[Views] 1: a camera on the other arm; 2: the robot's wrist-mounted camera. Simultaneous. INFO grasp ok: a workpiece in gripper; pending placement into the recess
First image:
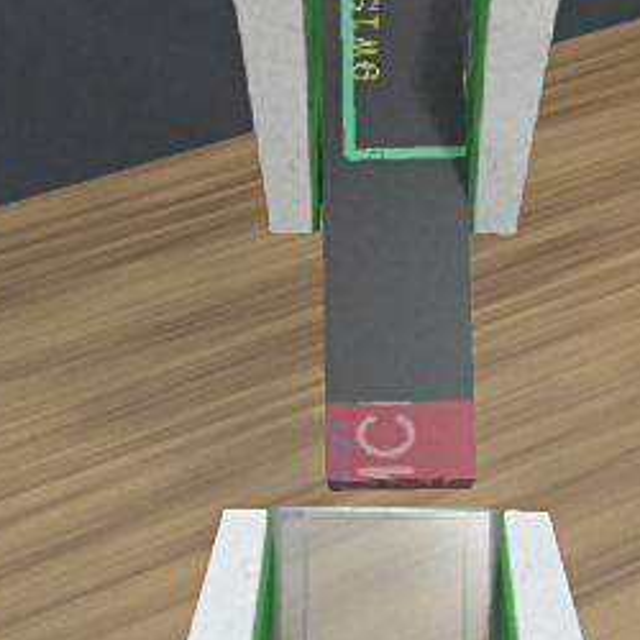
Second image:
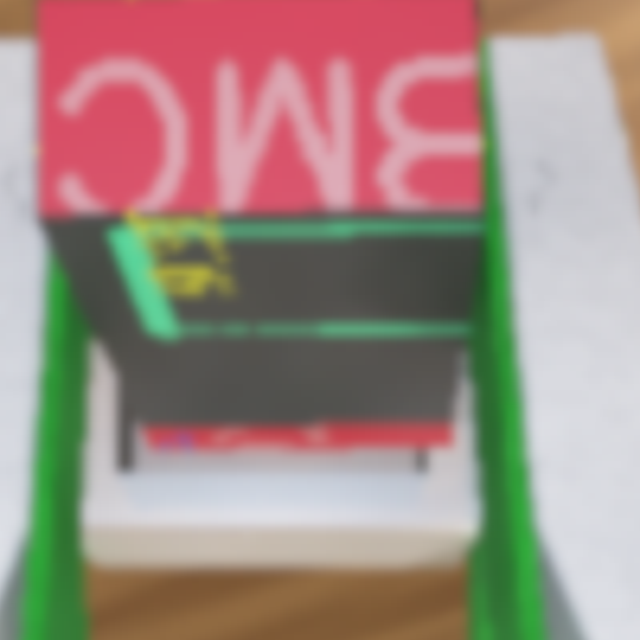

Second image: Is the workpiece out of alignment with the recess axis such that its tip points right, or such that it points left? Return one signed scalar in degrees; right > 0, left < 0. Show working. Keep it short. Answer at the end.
Tip at (300, 373)
50 mm back along its center line: (267, 167)
If it were straight, that would be at (299, 201)
The difference has a component of 31.0 px left
At about 25.55 px/mm, that's 31.0 / 25.55 = 1.2 mm
Its back end leans asin(1.2 / 50) = 1° that way, so its tip points right
Final answer: 1

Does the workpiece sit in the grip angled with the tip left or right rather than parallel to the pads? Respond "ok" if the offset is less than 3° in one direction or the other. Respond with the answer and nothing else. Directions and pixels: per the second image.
ok

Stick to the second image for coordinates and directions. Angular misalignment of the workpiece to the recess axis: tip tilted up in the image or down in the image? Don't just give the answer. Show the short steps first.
Tip at (300, 373)
50 mm back along its center line: (267, 167)
If it were straight, that would be at (299, 201)
The difference has a component of 34.6 px up in the image
At about 25.18 px/mm, that's 34.6 / 25.18 = 1.4 mm
Its back end leans asin(1.4 / 50) = 2° that way, so its tip points down in the image
Final answer: down

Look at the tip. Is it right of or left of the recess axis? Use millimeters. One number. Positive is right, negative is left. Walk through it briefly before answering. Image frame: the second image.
Tip at (300, 373), recess at (270, 386)
Gap along the axis ≈ 3.2 mm
Pushed straight in, it lands at (300, 380)
Its miss has a component of 30.2 px right
Scale that way ≈ 18.15 px/mm
Offset = 30.2 / 18.15 = 1.7 mm
Final answer: 1.7
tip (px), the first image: (400, 485)
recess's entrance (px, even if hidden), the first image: (385, 513)
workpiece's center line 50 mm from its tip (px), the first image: (391, 61)
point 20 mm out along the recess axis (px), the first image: (386, 335)
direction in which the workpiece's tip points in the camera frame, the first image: [0.01, 0.99, -0.17]
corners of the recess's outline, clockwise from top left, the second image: (114, 302), (425, 299), (429, 472), (114, 473)
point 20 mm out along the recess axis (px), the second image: (266, 333)
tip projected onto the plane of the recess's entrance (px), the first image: (400, 514)
